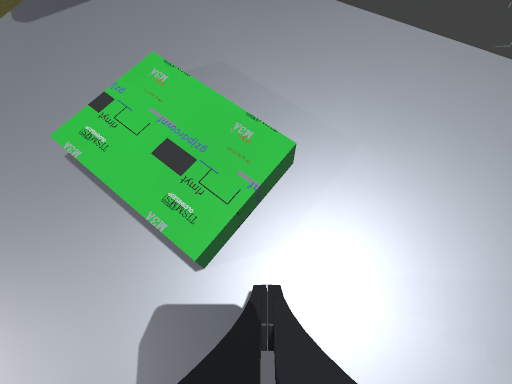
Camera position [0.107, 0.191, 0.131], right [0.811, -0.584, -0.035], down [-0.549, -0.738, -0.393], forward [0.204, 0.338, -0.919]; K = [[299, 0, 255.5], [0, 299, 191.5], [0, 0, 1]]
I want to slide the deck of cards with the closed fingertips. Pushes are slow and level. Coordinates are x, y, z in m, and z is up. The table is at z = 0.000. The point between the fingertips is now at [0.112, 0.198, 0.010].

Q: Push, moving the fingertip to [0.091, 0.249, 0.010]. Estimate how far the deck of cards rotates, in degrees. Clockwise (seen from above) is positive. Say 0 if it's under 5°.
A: 22
